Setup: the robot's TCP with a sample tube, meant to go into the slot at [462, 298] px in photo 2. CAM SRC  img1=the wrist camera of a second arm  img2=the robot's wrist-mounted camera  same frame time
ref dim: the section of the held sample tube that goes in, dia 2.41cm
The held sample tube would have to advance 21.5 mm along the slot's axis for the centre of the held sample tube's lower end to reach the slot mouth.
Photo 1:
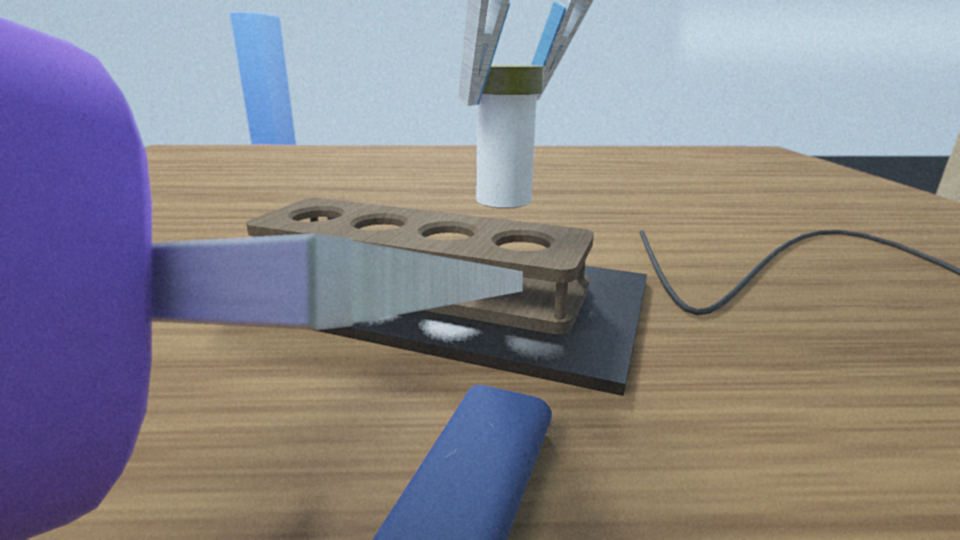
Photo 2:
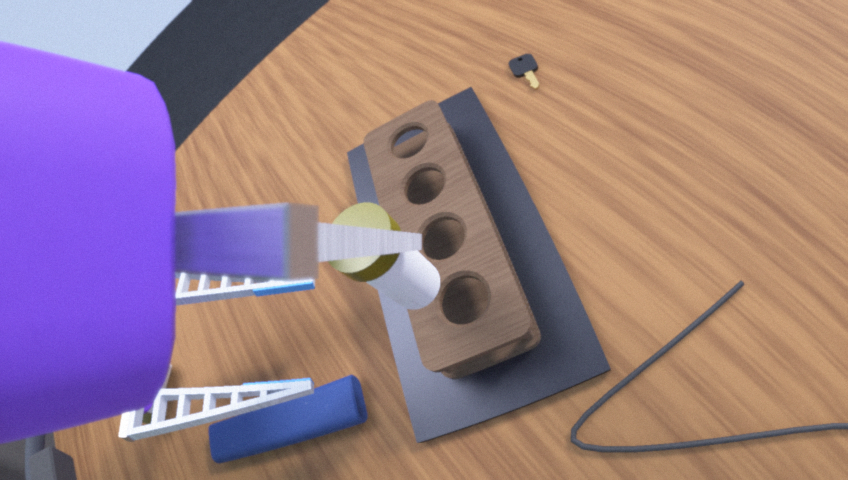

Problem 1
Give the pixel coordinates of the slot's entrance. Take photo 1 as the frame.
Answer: (523, 239)
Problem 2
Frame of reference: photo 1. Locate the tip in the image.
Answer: (504, 201)
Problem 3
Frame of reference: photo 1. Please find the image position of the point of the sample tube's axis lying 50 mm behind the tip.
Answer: (507, 80)
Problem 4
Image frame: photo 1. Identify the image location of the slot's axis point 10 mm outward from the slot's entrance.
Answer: (523, 219)
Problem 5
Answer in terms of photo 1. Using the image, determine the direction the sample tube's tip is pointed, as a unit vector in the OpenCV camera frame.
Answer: [-0.01, 0.92, 0.40]
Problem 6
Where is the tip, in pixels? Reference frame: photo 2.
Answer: (417, 285)
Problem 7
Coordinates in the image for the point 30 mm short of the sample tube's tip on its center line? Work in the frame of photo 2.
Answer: (387, 262)
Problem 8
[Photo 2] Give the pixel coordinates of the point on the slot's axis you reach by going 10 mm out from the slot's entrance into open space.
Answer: (455, 292)
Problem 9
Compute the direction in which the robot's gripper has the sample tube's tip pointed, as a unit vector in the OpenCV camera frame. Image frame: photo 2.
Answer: [0.40, 0.42, 0.82]
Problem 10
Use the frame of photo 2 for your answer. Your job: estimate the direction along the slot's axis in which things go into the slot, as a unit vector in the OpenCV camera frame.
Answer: [0.40, 0.42, 0.82]
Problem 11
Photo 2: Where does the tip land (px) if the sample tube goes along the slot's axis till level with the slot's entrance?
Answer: (434, 299)
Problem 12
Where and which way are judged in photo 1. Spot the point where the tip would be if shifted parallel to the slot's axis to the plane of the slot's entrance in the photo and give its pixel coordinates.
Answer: (502, 247)
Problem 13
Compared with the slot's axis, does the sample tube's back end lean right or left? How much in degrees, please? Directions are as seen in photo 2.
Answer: 0°
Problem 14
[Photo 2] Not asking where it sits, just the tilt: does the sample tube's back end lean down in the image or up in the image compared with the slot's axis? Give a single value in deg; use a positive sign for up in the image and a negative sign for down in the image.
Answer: 0
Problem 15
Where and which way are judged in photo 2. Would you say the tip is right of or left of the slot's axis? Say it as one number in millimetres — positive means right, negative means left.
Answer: -15
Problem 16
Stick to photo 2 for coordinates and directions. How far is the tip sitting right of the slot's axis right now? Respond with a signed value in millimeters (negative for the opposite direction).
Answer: -15
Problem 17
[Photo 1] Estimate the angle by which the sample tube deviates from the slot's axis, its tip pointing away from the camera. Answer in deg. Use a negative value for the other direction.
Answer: 0
